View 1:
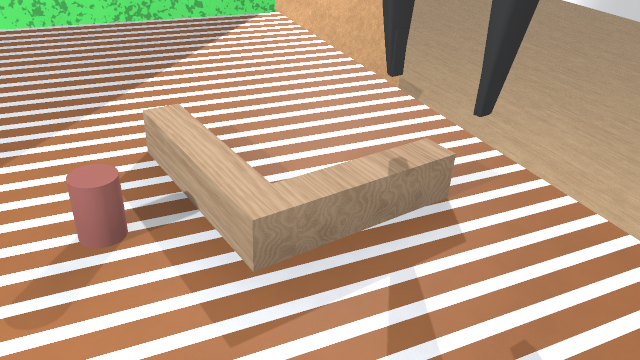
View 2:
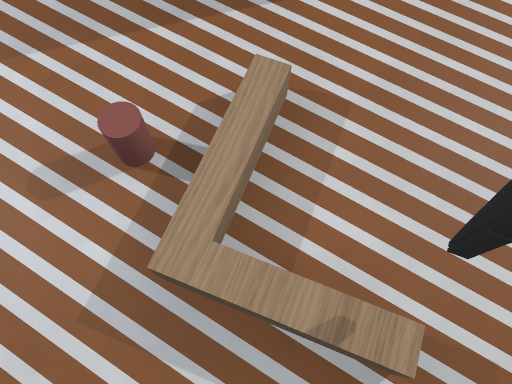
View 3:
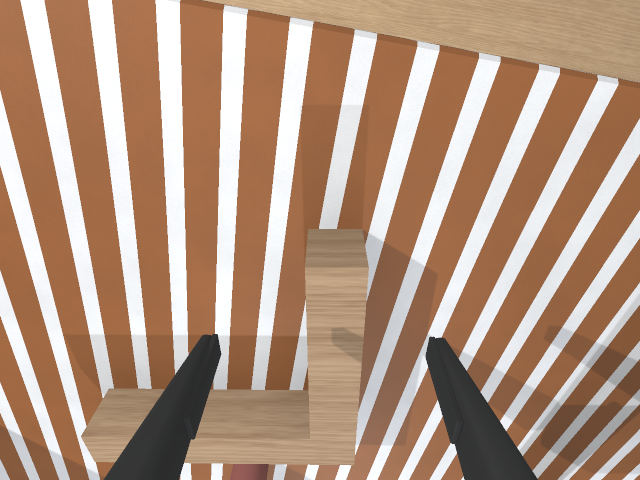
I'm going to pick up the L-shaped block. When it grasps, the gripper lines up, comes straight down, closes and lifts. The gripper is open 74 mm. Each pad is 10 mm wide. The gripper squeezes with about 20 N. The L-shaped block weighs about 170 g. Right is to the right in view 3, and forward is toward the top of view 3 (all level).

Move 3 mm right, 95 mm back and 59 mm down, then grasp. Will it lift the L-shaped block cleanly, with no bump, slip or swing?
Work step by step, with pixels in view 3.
Open fingertips: (268, 383) and (387, 385)
Their height above the table: 13 mm
Way in: clear.
The fingers overlap it by 21 mm from their tips.
Width at the pads: 27 mm
Once gripped, the pads press on it head-on.
Weight: about 170 g
Center of mass: (268, 393), 41 mm horizontally from the middle of where it's gripped
The pads can hold that.
Answer: Yes.

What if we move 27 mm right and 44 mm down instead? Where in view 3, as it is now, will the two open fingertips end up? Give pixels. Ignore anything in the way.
(301, 272) and (464, 274)
